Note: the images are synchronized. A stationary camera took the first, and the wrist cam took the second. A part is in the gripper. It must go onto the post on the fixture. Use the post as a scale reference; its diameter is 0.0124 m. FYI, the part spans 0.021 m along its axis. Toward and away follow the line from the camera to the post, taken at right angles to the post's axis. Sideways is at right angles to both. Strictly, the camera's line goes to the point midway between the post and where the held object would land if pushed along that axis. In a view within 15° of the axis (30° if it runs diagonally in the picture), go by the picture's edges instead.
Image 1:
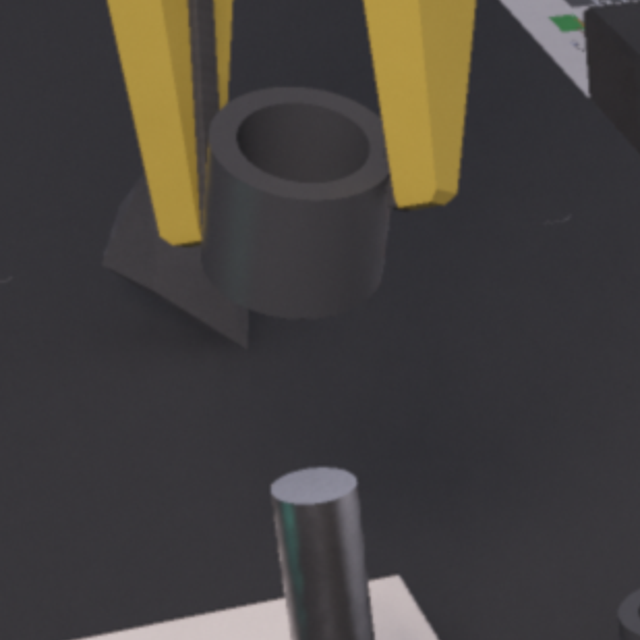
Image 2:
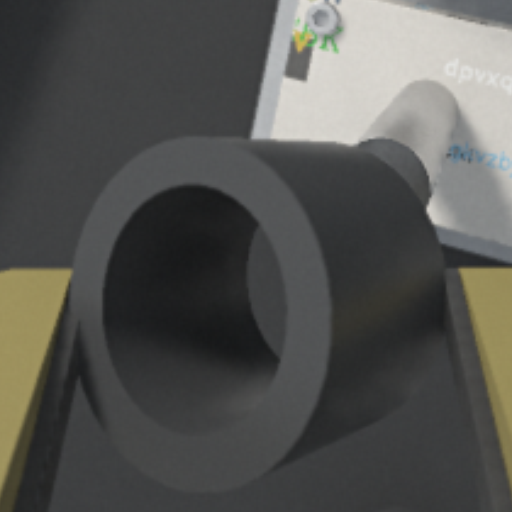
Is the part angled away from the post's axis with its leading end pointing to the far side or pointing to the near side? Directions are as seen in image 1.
Far side
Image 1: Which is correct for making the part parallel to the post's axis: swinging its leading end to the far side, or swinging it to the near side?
Near side
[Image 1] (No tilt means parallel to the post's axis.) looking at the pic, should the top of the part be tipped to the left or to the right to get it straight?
left
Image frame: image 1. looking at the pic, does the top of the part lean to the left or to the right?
right
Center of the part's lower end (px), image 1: [292, 262]
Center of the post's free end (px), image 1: [313, 485]
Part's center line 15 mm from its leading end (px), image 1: [300, 177]
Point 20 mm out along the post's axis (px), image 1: [298, 358]
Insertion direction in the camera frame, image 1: [0.02, 0.89, 0.45]
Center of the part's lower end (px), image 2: [325, 278]
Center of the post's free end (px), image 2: [382, 186]
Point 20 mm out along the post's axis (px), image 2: [356, 230]
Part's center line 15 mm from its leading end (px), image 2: [233, 296]
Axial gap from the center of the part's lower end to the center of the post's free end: 34.4 mm
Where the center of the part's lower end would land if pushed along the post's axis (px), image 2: [377, 191]
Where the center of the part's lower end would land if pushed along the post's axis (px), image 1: [319, 484]
